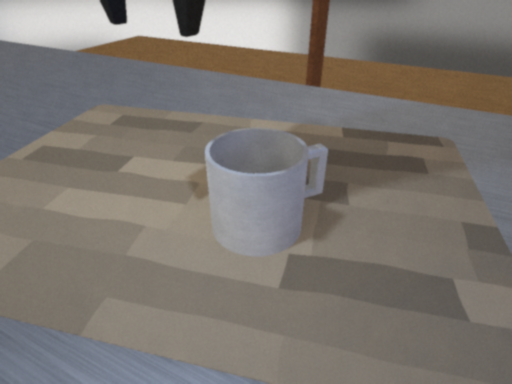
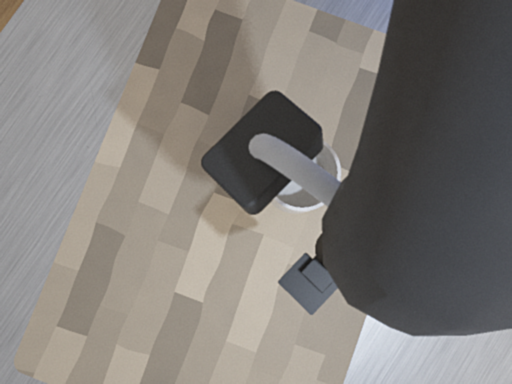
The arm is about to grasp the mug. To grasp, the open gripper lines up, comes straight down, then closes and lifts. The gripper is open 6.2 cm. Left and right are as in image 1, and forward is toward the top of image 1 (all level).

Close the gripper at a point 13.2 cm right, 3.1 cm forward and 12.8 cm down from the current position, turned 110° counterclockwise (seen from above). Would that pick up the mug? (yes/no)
no
